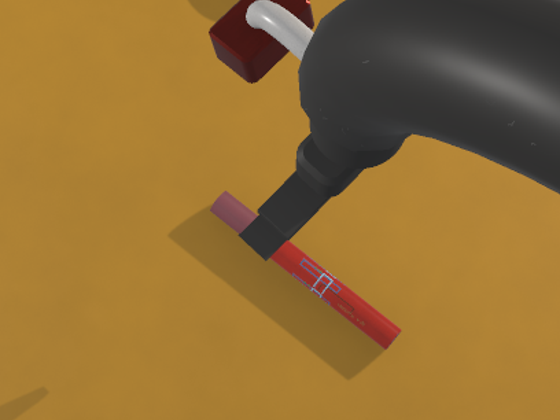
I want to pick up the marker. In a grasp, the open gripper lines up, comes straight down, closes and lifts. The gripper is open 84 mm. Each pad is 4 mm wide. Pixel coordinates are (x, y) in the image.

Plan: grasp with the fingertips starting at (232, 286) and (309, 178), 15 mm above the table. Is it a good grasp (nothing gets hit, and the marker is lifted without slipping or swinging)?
No.
